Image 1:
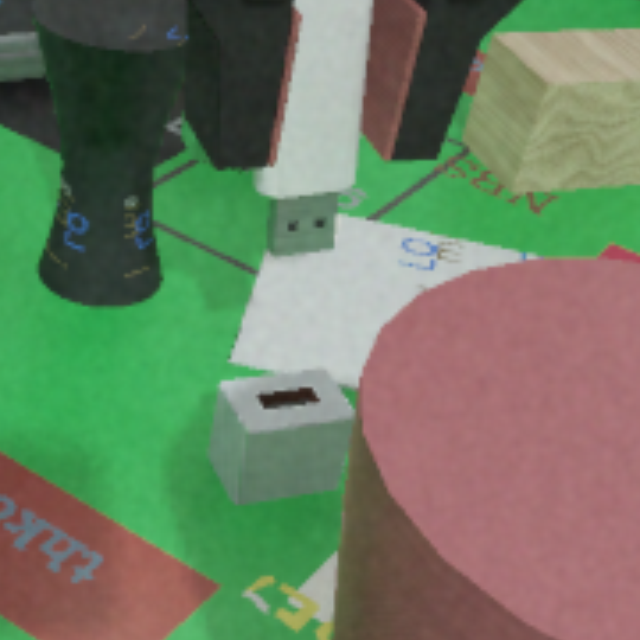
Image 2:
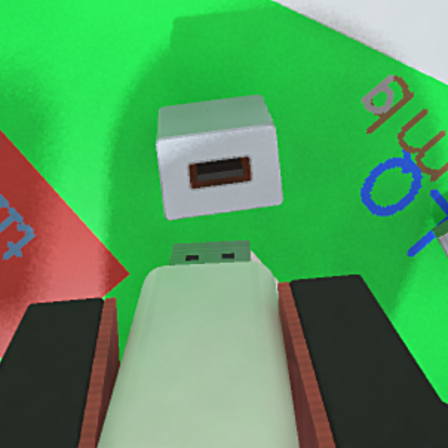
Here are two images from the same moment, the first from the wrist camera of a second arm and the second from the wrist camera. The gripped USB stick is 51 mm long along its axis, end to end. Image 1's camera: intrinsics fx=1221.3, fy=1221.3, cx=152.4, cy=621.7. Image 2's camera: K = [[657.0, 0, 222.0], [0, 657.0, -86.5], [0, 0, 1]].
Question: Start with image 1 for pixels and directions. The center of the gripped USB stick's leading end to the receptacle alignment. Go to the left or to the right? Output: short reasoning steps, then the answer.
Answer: Tip at (299, 249), receptacle at (288, 398)
Gap along the axis ≈ 33.7 mm
Pushed straight in, it lands at (269, 394)
Its miss has a component of 18.8 px to the left
Scale that way ≈ 4.83 px/mm
Offset = 18.8 / 4.83 = 3.9 mm
=> right
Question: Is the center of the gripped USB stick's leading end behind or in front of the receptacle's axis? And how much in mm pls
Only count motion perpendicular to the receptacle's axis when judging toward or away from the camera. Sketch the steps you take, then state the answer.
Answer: Image 1: tip at (299, 249), receptacle at (288, 398)
Image 2: tip at (211, 256), receptacle at (220, 172)
Let g be the gap along the axis, d the offset away from image 1's camera, and s the offset to the right in image 1
s ≈ -3.9 mm
In image 1 it looks 27.2 mm out along the axis: 0.81 g + 0.59 d + 0.01 s = 27.2
In image 2 it looks 11.7 mm out along the axis: 0.41 g - 0.77 d + 0.49 s = 11.7
Solving: g = 33.5 mm, d = 0.2 mm
=> behind, 0.2 mm
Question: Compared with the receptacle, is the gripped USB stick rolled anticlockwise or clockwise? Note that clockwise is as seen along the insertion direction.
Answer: clockwise
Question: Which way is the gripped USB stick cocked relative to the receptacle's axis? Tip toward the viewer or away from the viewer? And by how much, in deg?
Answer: toward, 5°
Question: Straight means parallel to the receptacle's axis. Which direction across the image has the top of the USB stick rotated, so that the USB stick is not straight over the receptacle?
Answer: Left
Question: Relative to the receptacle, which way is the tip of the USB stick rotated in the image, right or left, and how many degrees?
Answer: Right, 7 degrees
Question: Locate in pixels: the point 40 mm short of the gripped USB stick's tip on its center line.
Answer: (316, 19)
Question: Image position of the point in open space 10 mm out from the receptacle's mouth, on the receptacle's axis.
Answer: (297, 358)
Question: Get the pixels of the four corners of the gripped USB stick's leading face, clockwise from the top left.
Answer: (265, 248), (325, 240), (334, 250), (273, 258)
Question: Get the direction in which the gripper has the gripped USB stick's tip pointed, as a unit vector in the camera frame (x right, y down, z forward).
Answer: [0.01, 0.75, 0.67]
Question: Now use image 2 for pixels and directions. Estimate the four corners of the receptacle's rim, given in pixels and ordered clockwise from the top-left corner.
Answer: (188, 164), (249, 156), (252, 180), (190, 189)
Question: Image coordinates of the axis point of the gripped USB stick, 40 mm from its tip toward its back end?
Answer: (200, 438)
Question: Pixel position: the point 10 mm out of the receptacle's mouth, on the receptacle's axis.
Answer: (223, 195)
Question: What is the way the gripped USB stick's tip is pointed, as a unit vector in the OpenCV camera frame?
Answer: [0.01, 0.09, 1.00]
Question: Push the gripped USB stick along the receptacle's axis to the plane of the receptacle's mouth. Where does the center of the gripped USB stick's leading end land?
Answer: (203, 165)
